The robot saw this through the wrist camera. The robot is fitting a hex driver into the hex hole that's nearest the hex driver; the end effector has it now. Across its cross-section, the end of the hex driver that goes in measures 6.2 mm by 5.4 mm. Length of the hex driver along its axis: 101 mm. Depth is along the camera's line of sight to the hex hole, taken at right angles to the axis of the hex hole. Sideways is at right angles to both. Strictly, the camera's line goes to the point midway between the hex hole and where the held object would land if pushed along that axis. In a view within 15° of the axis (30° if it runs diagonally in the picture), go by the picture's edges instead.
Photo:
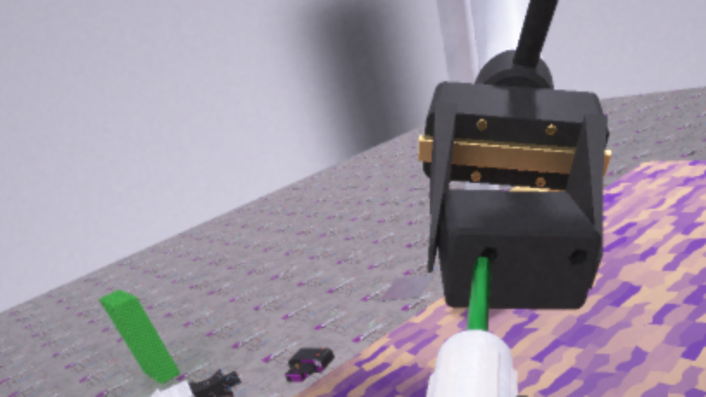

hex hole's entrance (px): [489, 256]
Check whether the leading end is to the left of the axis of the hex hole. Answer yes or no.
yes
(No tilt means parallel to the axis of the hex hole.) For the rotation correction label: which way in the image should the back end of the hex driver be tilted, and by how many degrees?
Right, 8°
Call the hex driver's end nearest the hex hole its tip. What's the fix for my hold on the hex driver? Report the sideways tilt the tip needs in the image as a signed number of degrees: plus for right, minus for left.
-8°
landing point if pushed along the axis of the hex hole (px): [479, 255]
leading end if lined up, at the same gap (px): [491, 265]
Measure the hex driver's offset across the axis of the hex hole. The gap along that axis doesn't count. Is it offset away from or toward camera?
Toward
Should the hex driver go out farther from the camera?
Yes
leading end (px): [482, 264]
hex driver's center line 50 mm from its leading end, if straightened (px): [504, 338]
